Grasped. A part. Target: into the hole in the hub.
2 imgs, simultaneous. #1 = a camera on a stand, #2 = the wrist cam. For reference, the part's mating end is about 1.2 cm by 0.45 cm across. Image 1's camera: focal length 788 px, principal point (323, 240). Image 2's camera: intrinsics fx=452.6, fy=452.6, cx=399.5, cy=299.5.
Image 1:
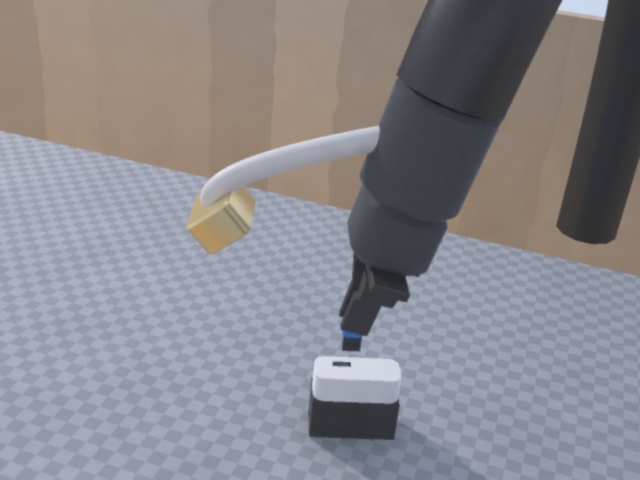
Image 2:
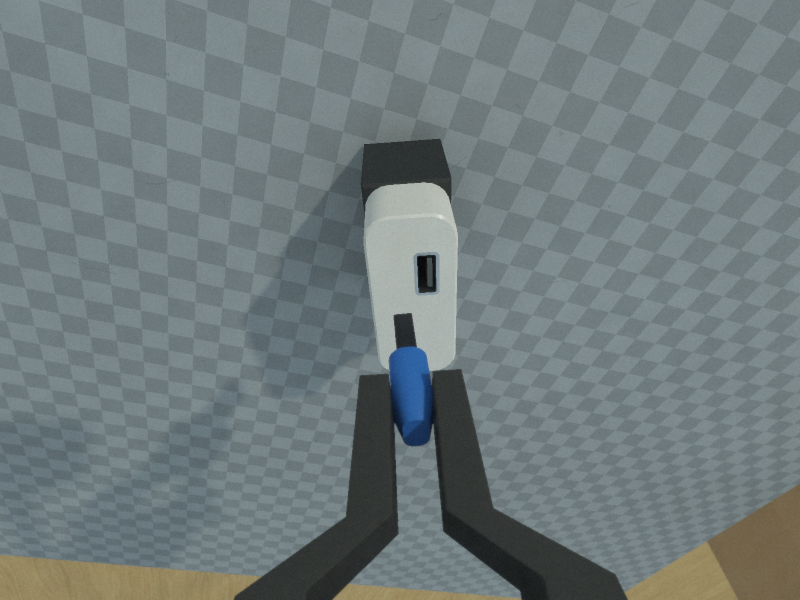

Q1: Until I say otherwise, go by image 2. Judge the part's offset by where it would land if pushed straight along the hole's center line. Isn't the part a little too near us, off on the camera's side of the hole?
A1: No
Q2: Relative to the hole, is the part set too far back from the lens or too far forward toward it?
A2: Too far back from the lens, 3.7 mm.
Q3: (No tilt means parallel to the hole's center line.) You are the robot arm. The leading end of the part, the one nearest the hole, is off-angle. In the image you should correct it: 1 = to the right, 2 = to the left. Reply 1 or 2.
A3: 1
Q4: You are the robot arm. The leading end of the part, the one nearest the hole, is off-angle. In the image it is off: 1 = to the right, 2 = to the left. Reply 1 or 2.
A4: 2
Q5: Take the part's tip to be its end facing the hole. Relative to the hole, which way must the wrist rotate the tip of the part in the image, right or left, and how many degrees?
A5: Right, 2.7 degrees
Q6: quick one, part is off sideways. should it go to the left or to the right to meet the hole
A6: to the right
